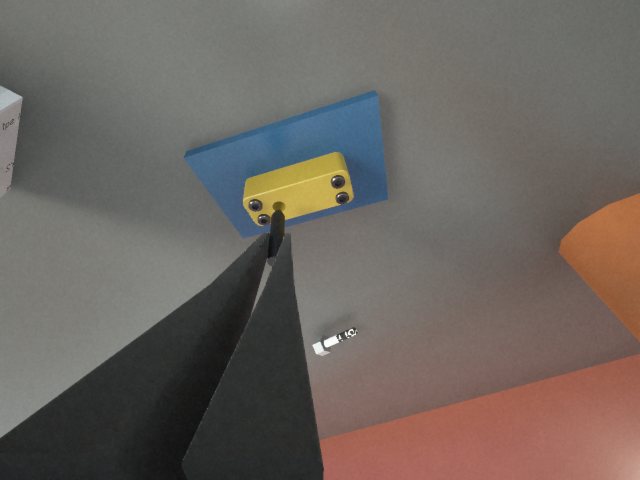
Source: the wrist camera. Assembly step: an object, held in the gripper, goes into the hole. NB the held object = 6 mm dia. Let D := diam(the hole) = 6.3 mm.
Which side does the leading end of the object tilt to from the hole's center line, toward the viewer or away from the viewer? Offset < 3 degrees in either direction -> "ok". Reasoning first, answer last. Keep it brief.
If it were straight, the object would be seen about 42° from end-on
It's seen about 40° from end-on
Its rear end leans 42 - 40 = 2° toward the viewer, so its leading end points away from the viewer
Answer: ok
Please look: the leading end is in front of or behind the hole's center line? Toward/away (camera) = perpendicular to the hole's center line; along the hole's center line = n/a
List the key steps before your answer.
Leading end at (278,212), hole at (279,206)
Gap along the axis ≈ 6.8 mm
Pushed straight in, it lands at (278,202)
Its miss has a component of 4.5 px toward the viewer
Scale that way ≈ 1.67 px/mm
Offset = 4.5 / 1.67 = 2.7 mm
Answer: in front
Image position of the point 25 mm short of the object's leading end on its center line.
(275,254)
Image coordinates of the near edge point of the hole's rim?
(279,201)
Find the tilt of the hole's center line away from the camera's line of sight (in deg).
40 degrees
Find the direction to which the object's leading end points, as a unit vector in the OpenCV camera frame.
[-0.07, -0.71, 0.70]
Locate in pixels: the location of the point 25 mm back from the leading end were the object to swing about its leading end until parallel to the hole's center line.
(278,256)
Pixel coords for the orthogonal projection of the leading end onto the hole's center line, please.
(279,216)
